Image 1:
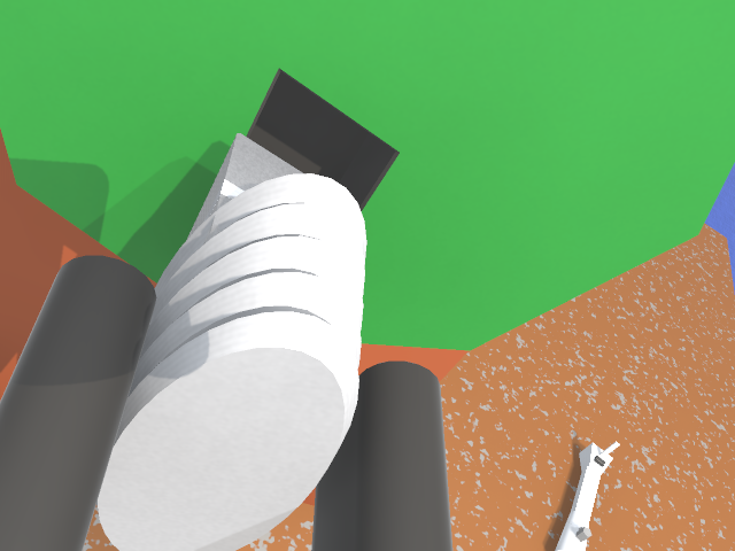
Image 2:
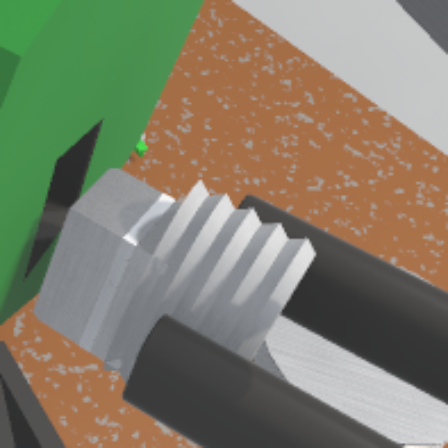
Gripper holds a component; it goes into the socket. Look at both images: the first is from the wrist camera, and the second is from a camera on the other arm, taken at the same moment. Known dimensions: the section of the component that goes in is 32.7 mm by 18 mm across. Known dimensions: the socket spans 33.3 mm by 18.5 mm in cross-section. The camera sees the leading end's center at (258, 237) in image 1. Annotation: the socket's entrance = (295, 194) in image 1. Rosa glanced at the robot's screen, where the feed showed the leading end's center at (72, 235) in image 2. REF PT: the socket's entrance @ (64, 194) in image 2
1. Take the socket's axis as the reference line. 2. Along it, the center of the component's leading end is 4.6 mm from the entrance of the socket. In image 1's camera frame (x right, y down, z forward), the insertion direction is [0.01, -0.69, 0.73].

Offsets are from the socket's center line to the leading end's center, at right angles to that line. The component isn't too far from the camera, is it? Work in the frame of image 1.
Yes, it is.
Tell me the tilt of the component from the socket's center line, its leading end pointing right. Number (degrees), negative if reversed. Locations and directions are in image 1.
0.9
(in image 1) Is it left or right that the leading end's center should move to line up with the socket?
right
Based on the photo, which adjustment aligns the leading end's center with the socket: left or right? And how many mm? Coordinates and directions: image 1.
right, 4 mm
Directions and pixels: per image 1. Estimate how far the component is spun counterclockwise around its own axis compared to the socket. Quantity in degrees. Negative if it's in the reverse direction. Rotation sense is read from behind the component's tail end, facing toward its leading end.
0.0
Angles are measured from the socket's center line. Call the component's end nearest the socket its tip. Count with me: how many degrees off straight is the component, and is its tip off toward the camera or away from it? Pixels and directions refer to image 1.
2.1 degrees, toward the camera.
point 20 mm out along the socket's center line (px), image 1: (281, 294)
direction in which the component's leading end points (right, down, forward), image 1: [0.04, -0.71, 0.70]
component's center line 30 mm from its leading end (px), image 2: (218, 322)
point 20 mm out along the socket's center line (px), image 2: (161, 247)
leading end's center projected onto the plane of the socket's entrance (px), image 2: (51, 223)
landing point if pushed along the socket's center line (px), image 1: (262, 217)
